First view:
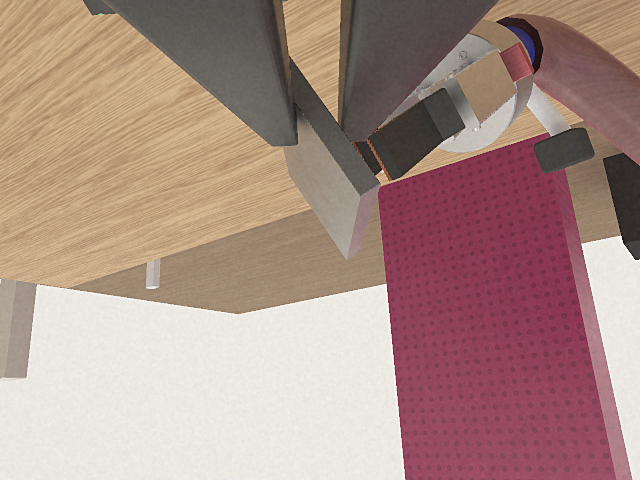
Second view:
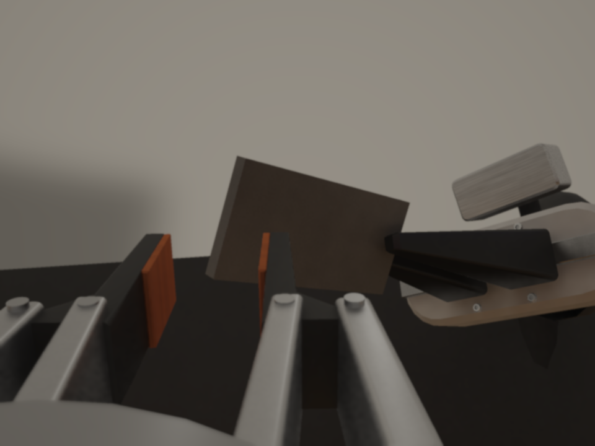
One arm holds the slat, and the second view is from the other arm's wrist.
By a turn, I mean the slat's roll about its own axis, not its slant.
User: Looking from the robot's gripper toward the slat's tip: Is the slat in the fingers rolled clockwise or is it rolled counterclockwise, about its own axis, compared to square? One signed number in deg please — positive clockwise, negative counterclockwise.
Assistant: -30
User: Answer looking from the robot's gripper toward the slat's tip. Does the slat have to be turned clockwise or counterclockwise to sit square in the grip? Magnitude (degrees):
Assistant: 30° clockwise
